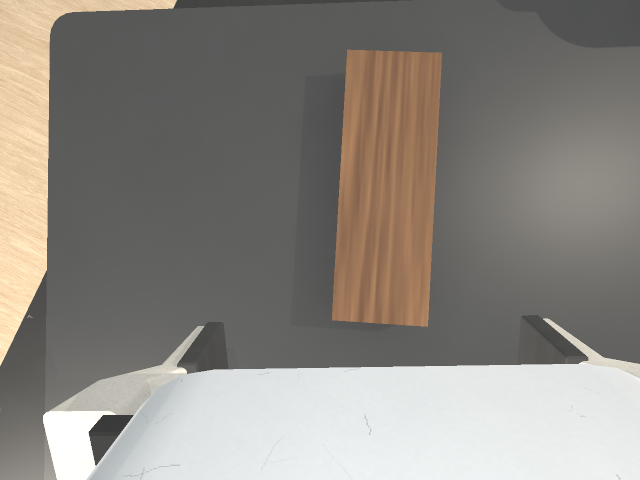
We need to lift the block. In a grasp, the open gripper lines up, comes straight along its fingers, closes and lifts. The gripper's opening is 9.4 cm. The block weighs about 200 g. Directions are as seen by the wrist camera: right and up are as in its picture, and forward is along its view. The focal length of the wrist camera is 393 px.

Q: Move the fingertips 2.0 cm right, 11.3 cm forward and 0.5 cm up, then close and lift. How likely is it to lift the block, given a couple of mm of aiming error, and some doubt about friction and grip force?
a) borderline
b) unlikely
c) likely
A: a

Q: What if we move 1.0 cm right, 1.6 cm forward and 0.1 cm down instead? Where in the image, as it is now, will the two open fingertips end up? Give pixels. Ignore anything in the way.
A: (264, 335) and (524, 330)

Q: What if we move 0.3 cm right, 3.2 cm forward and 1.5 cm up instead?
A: (251, 286) and (485, 280)
